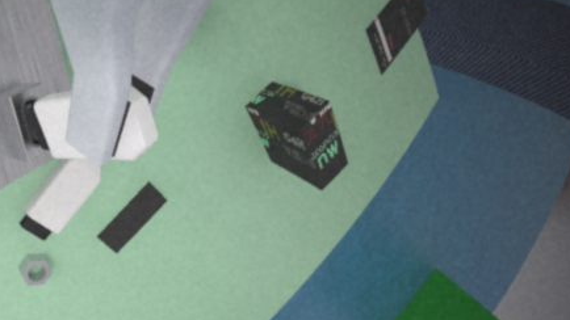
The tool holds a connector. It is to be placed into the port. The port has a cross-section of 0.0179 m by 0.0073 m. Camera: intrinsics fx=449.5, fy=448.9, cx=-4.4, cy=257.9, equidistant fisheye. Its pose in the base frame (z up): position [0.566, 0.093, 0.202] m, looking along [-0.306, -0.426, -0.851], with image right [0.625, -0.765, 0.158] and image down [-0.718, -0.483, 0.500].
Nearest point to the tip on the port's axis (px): (39, 122)
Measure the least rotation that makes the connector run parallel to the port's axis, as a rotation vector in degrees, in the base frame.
[5, -5, -3]
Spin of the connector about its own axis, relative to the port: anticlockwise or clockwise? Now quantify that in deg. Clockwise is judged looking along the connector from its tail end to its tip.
Anticlockwise, 2 degrees
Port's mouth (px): (35, 122)
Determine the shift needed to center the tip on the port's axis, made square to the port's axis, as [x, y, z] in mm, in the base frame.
[1.1, 1.7, 0.0]
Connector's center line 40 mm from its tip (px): (121, 122)
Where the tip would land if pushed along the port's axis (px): (36, 126)
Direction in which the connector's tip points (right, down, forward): [-0.54, -0.18, 0.82]
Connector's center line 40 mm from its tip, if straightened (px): (123, 139)
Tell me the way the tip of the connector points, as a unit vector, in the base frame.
[-0.46, 0.15, -0.87]
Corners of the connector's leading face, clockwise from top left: (25, 109), (38, 102), (54, 144), (42, 152)
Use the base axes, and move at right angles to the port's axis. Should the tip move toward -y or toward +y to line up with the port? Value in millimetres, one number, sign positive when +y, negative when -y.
1.7
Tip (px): (40, 127)
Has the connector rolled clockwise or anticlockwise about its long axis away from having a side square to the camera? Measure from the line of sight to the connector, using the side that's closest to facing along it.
Anticlockwise
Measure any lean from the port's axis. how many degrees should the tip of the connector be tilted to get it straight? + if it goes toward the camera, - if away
+2°
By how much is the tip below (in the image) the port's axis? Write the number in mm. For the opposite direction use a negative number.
1.8
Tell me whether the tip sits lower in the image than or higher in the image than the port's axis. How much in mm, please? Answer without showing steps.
Lower, 1.8 mm
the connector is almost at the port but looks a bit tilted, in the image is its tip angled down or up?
its tip is angled down.
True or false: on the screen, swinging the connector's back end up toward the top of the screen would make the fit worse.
True
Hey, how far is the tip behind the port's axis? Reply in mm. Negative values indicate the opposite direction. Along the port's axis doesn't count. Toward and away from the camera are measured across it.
0.9
